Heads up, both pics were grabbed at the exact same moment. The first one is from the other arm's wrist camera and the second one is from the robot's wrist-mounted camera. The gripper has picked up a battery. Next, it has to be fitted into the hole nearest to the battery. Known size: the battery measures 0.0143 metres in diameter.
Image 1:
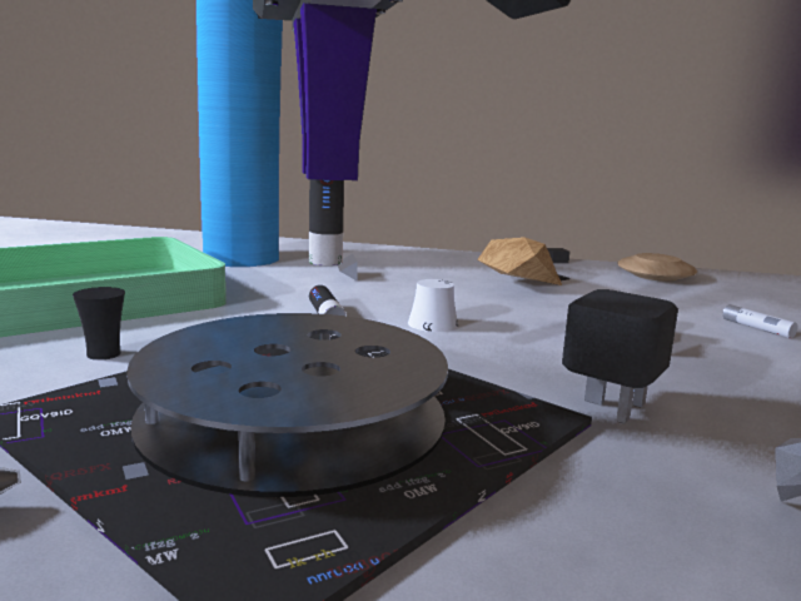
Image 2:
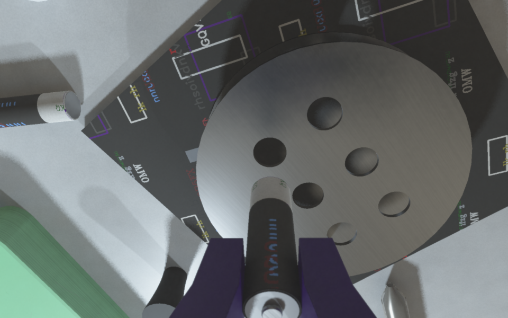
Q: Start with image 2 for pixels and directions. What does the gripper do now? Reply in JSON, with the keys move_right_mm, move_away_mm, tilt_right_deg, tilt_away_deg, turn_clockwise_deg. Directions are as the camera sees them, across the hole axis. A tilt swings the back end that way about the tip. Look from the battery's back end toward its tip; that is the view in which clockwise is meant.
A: {"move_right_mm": 0.0, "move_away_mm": 0.2, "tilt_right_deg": 0, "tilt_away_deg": 0, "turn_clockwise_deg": 0}
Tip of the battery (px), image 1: (325, 262)
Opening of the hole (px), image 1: (324, 334)
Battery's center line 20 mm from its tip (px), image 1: (326, 215)
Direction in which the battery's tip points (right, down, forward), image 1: [-0.04, 0.96, 0.27]
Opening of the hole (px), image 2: (269, 152)
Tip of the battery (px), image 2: (270, 193)
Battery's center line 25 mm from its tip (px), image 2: (271, 239)
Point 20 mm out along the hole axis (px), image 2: (270, 176)
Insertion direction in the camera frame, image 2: [0.03, -0.47, 0.88]
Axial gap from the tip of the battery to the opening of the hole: 32.1 mm
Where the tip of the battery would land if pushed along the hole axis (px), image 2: (269, 152)
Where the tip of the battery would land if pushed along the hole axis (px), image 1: (324, 334)
